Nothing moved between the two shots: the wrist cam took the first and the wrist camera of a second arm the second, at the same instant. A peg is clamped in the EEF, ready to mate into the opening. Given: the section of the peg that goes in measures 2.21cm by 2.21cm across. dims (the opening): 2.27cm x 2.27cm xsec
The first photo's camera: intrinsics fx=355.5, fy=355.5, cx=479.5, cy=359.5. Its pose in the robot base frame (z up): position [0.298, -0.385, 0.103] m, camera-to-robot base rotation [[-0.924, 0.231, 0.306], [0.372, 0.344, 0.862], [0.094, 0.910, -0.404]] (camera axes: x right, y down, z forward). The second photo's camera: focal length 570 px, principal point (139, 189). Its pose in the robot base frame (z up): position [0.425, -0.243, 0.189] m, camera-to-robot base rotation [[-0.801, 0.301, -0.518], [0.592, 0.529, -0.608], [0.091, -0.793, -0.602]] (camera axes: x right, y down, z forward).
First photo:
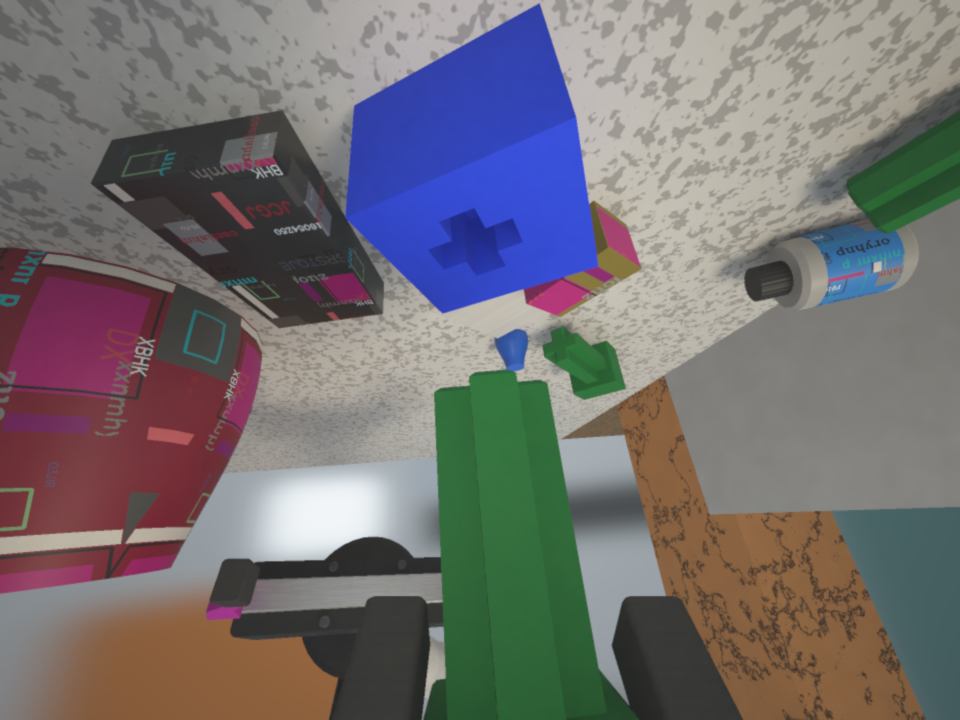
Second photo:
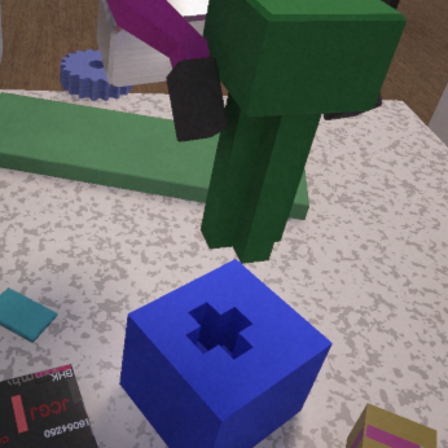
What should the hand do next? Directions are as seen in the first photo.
Twist the peg 22.6 deg counterclockwise, as seen from its rear end. Shift the peg 1.8 mm away from the camera. Then push it straight in.
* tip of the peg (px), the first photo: (489, 388)
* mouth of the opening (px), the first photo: (475, 246)
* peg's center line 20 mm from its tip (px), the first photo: (500, 492)
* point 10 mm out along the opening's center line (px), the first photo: (479, 278)
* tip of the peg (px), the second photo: (239, 238)
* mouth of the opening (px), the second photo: (219, 329)
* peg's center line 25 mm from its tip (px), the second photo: (257, 169)
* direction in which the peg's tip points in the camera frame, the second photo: [-0.09, 0.79, 0.60]
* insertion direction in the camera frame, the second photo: [-0.09, 0.79, 0.60]
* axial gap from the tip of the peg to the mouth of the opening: 39.1 mm
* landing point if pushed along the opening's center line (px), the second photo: (216, 325)
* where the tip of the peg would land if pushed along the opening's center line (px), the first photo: (473, 241)
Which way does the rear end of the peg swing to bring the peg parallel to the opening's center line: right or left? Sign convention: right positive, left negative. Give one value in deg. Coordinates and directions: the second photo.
0.1
